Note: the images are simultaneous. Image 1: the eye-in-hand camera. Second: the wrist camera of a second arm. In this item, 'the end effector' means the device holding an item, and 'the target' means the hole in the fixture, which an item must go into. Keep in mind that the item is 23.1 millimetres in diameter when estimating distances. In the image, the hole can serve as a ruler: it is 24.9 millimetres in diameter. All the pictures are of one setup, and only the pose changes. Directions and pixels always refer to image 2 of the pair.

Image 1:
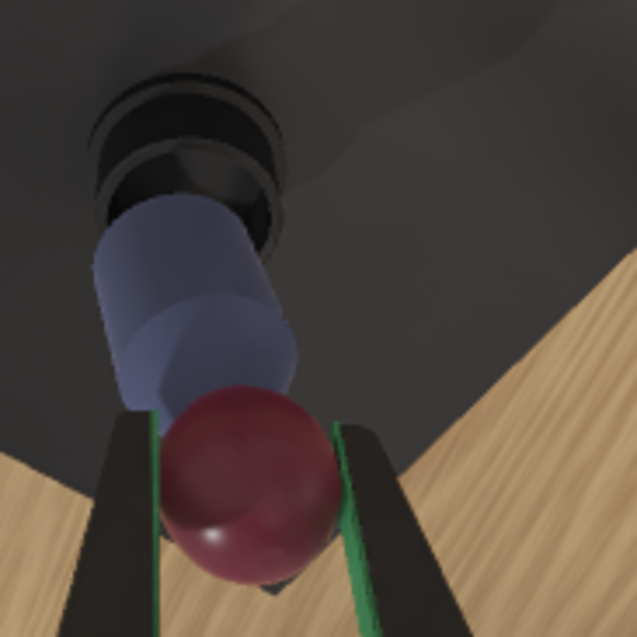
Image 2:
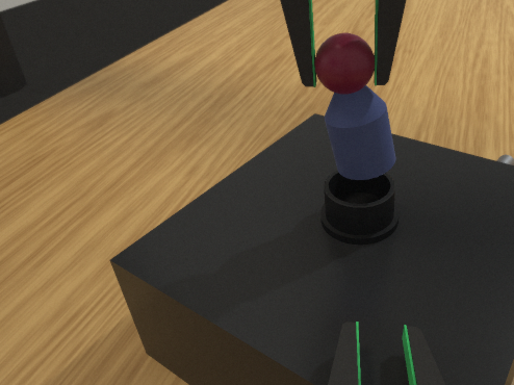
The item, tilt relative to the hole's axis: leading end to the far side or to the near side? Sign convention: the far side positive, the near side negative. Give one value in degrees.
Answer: +0.9

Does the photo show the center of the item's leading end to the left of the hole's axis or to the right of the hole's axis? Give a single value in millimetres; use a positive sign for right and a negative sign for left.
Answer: +2.8

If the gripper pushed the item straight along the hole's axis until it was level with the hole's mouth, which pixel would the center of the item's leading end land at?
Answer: x=366, y=184

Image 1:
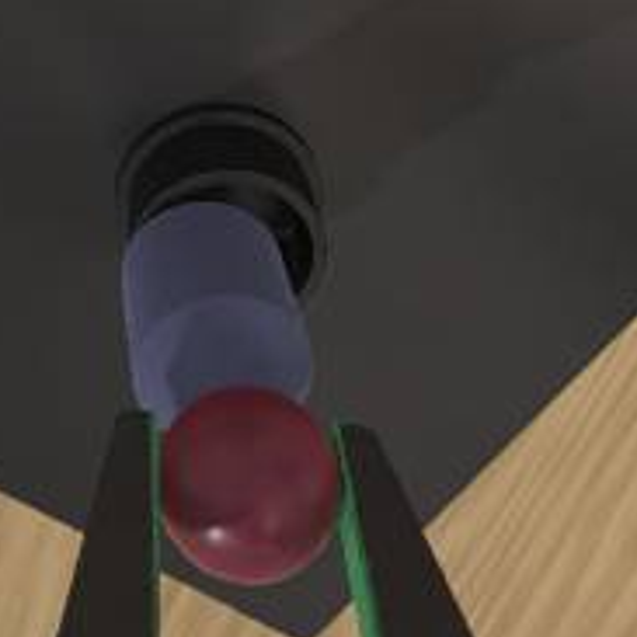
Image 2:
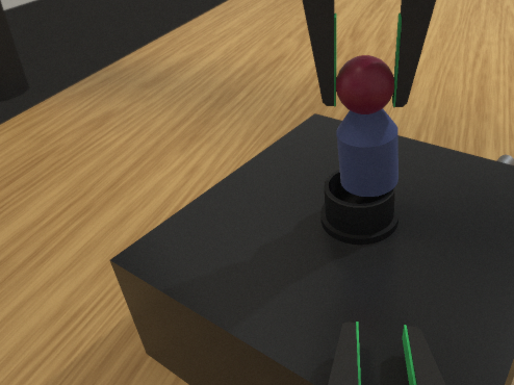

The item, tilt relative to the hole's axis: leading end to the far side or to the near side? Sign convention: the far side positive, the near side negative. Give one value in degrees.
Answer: +2.0

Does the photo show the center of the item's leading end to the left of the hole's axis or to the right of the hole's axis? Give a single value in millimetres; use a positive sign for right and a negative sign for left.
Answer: +4.0

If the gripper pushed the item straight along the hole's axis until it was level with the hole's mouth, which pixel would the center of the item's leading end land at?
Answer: x=369, y=182

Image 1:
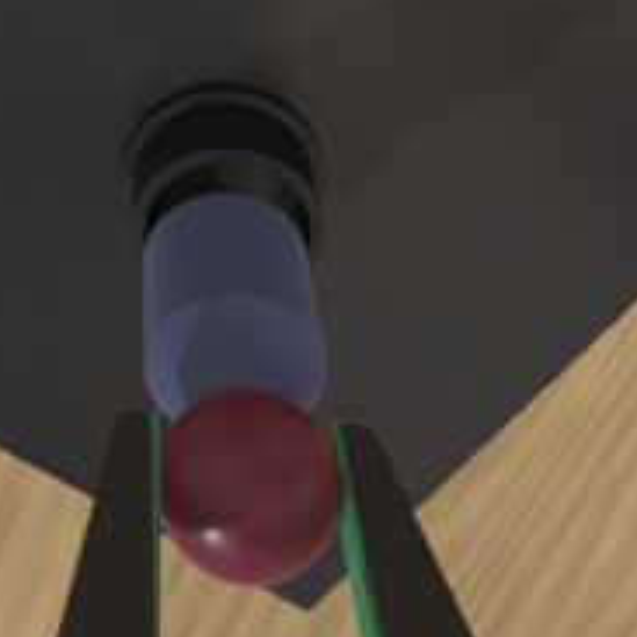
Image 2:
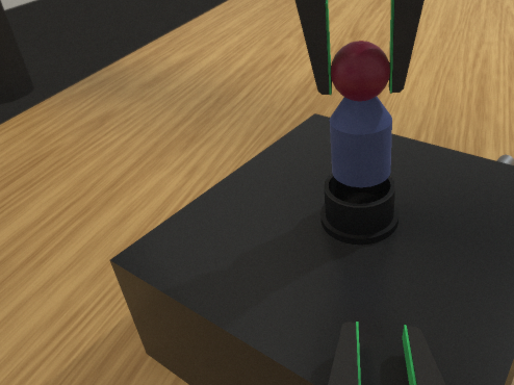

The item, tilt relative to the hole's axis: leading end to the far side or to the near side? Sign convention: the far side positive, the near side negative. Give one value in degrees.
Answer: 0.0

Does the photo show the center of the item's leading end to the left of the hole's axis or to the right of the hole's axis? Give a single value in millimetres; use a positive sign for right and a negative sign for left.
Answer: +0.8

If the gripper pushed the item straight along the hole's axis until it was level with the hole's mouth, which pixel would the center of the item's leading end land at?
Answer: x=361, y=184
